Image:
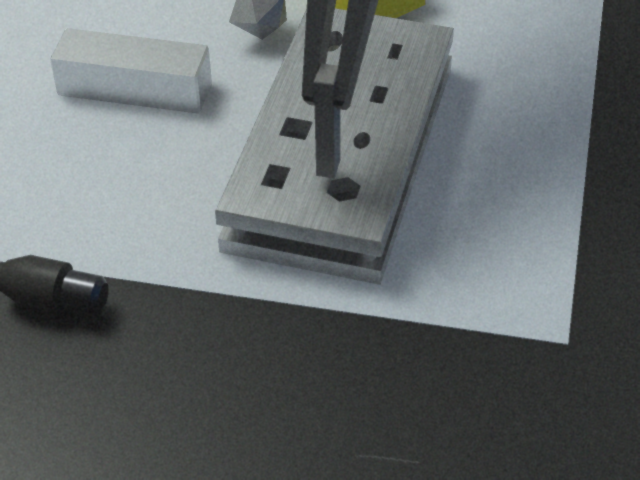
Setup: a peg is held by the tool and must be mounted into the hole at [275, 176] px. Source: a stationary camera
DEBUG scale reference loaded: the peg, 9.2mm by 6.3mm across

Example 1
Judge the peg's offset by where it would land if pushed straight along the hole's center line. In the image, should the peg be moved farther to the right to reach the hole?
No

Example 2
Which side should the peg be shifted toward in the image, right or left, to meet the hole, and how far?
Left, 17.8 mm

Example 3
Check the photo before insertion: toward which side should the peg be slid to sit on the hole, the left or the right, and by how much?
The left, 17.8 mm

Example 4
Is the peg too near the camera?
Yes

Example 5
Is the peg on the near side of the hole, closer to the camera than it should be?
Yes

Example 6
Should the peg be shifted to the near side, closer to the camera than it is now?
No
